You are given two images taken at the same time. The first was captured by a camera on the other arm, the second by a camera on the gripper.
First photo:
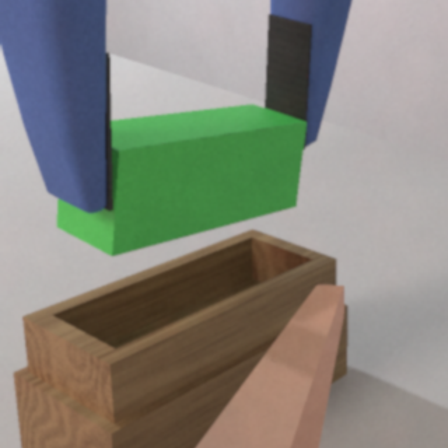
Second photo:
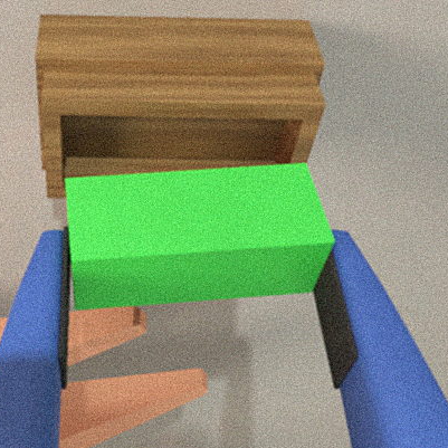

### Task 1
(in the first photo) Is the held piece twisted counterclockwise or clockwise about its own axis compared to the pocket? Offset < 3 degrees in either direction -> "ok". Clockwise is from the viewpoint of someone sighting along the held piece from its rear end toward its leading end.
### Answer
ok
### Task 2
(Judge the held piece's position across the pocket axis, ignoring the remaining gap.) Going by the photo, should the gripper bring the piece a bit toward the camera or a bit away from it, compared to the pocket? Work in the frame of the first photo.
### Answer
A bit toward the camera, 0.9 mm.
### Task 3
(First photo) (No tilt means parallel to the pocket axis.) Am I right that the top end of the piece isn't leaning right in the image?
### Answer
No
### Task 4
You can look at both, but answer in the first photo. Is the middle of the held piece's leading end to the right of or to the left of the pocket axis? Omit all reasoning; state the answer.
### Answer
left
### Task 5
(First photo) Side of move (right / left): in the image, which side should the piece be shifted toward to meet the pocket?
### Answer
Right
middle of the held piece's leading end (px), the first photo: x=187, y=216
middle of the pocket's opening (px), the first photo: x=193, y=284
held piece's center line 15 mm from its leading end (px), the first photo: x=193, y=149
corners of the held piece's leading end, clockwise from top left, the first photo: x=56, y=227, x=244, y=185, x=296, y=207, x=111, y=257
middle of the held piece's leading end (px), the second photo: x=182, y=198
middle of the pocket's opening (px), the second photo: x=177, y=154
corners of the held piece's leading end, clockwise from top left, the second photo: x=65, y=177, x=305, y=162, x=287, y=216, x=68, y=231
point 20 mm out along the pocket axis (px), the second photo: x=183, y=217
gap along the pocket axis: 15.6 mm
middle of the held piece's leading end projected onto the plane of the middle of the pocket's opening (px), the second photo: x=177, y=150
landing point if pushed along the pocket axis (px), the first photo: x=190, y=283
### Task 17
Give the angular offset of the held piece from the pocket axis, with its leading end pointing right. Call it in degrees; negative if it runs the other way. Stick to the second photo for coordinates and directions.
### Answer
-4
